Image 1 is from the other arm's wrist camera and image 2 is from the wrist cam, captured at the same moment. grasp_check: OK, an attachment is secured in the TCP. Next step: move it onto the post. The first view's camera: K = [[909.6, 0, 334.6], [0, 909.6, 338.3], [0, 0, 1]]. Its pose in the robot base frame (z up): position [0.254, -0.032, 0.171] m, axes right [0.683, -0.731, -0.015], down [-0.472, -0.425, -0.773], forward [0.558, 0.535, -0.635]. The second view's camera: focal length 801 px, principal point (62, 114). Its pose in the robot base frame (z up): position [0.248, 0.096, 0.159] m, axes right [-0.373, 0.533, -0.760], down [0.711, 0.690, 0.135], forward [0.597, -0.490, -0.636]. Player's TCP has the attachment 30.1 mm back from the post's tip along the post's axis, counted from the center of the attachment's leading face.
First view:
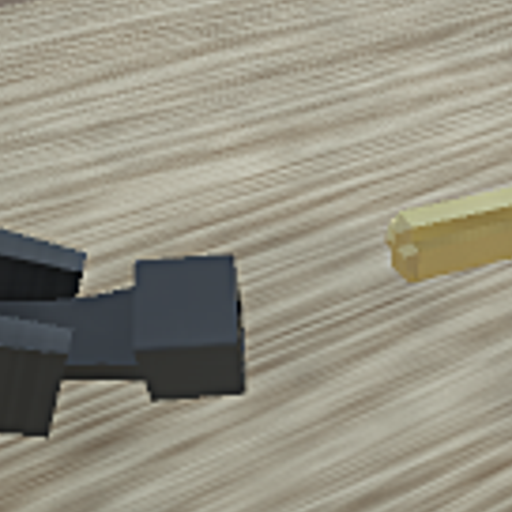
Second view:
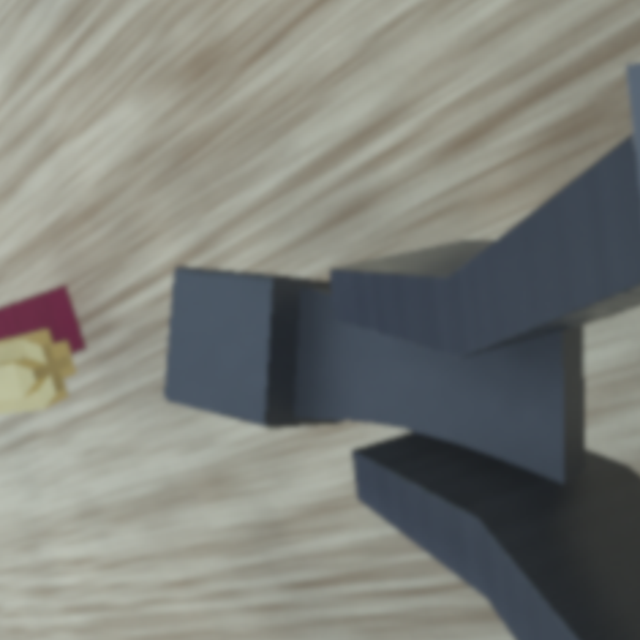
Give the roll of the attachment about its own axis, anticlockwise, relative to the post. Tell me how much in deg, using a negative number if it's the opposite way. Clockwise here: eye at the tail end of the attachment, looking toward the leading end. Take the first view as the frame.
-19

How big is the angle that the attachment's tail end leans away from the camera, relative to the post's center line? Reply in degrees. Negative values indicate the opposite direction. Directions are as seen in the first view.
13

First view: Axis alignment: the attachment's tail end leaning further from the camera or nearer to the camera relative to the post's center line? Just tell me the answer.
further

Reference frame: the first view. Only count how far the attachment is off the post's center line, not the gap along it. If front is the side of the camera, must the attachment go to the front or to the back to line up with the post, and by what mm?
To the front, 7 mm.

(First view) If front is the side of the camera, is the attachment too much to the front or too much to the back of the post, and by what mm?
Too much to the back, 7 mm.

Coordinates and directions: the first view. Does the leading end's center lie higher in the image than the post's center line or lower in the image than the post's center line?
lower

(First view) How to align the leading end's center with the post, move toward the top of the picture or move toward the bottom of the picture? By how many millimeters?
up, 7 mm

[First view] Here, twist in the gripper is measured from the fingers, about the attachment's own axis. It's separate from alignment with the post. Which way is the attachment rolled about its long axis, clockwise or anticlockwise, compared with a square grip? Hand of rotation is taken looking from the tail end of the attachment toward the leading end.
clockwise
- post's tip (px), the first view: (394, 250)
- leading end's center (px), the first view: (240, 324)
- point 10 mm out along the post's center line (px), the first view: (344, 262)
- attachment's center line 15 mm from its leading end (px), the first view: (158, 331)
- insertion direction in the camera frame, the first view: [0.93, -0.24, 0.27]
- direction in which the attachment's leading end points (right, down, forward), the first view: [1.00, -0.08, 0.05]
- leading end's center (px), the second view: (210, 334)
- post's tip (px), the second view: (52, 367)
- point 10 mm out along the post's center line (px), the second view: (85, 361)
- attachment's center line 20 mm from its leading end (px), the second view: (326, 353)
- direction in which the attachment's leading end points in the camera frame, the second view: [-0.65, 0.08, 0.76]
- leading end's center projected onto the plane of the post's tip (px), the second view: (93, 356)
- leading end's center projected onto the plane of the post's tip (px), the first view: (391, 287)

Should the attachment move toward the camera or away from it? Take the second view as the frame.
toward
